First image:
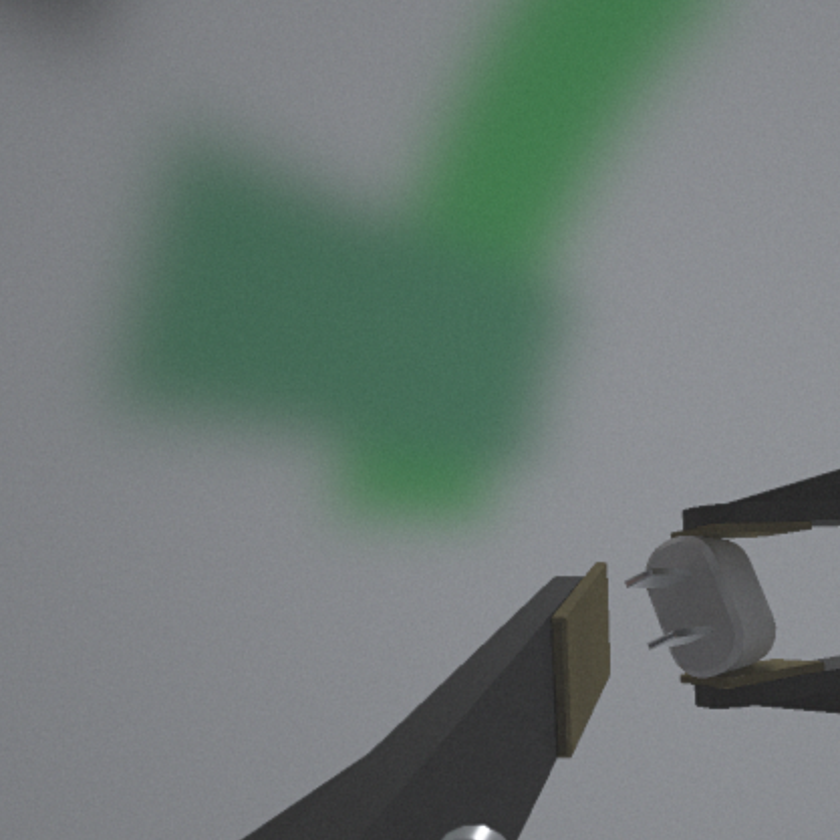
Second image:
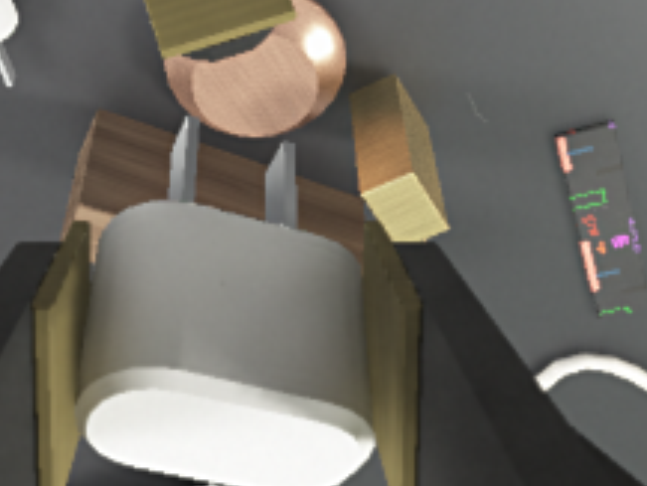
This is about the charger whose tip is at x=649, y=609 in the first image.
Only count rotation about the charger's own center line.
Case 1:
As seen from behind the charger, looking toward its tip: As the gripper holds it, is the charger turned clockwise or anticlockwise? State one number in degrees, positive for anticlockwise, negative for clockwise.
-19.5
